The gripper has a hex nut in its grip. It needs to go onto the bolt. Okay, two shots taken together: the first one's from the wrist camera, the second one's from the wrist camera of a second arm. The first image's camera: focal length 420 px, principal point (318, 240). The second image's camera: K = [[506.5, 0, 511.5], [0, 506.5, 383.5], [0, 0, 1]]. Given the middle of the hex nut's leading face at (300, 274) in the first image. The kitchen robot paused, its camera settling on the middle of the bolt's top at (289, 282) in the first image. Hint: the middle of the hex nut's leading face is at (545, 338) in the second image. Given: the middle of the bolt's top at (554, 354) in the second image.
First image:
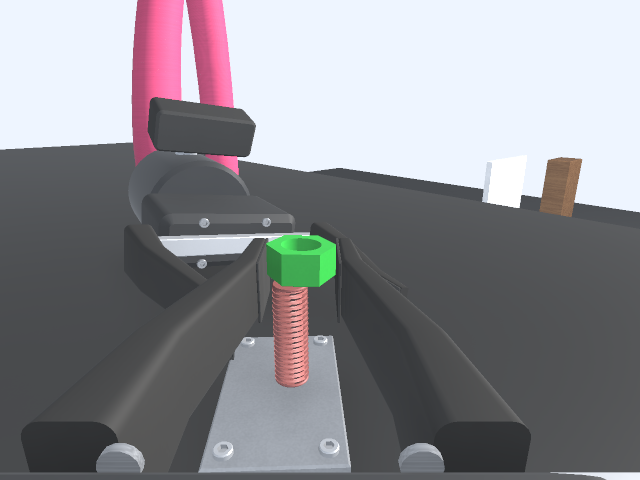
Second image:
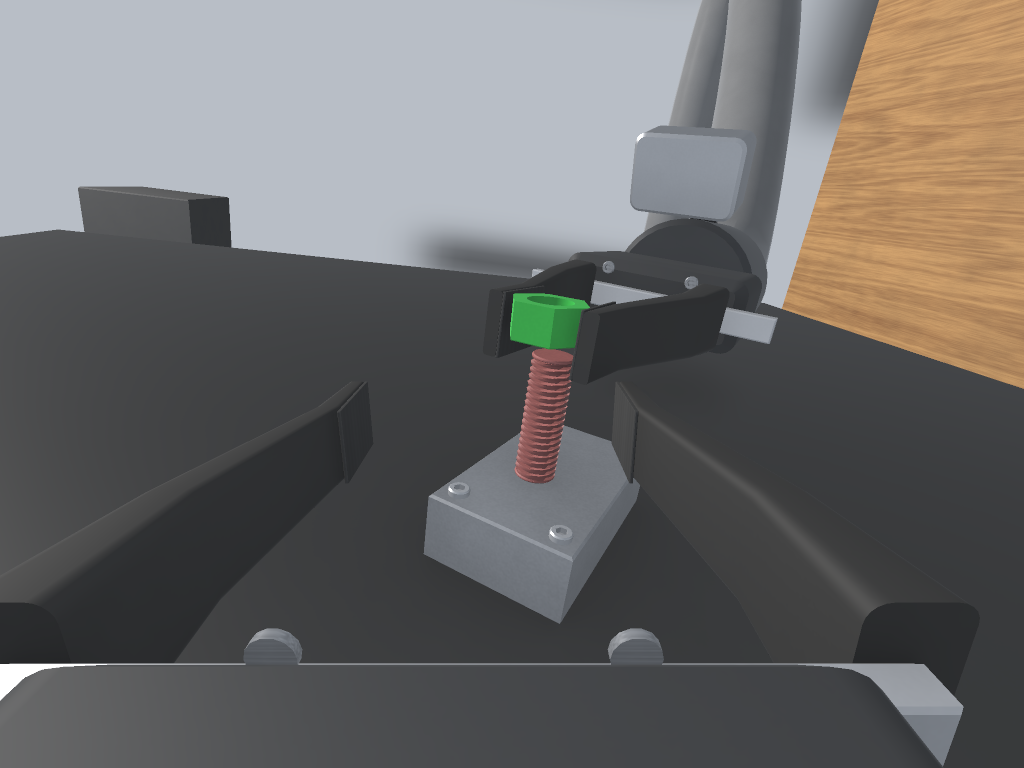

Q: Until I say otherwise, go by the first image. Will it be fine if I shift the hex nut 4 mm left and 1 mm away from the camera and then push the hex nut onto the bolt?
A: Yes. It's already straight, so go ahead.
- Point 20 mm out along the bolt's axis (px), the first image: (288, 223)
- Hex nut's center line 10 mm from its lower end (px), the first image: (301, 244)
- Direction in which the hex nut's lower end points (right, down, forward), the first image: [-0.03, 0.95, 0.30]
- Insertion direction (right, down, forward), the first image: [0.00, 0.95, 0.30]
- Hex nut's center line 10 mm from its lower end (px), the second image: (550, 301)
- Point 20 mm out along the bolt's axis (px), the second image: (566, 278)
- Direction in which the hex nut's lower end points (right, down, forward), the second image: [-0.10, 0.94, 0.33]
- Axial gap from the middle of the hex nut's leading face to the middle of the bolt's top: 3 mm
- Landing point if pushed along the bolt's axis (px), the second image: (544, 350)
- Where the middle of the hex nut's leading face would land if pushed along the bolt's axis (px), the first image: (300, 284)
